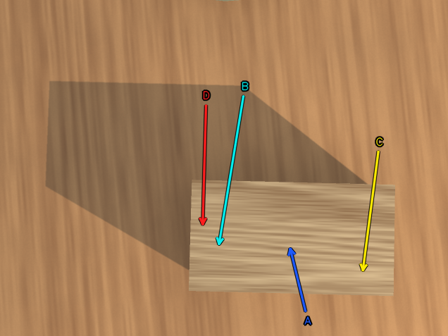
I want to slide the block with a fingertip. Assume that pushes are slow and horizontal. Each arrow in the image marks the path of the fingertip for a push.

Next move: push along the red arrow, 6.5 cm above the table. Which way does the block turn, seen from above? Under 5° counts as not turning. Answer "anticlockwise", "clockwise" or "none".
anticlockwise
